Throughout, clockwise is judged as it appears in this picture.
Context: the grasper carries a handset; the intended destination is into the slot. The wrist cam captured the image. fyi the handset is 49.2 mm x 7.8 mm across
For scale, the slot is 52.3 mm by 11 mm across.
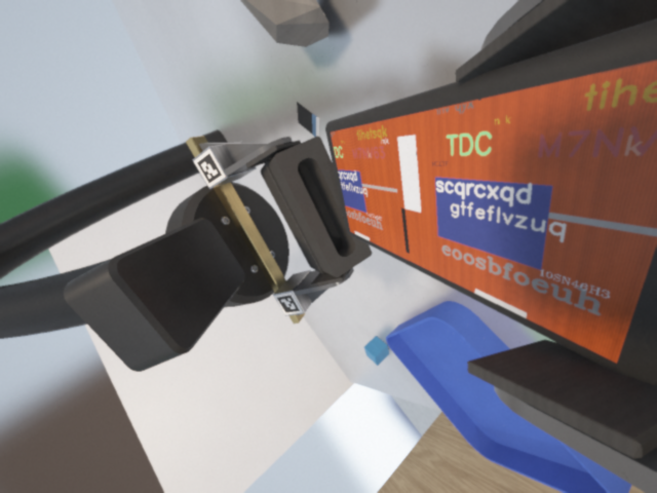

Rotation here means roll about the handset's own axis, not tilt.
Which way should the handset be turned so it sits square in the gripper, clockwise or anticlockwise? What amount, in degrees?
clockwise, 19°
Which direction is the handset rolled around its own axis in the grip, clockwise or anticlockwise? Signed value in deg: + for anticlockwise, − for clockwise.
+19
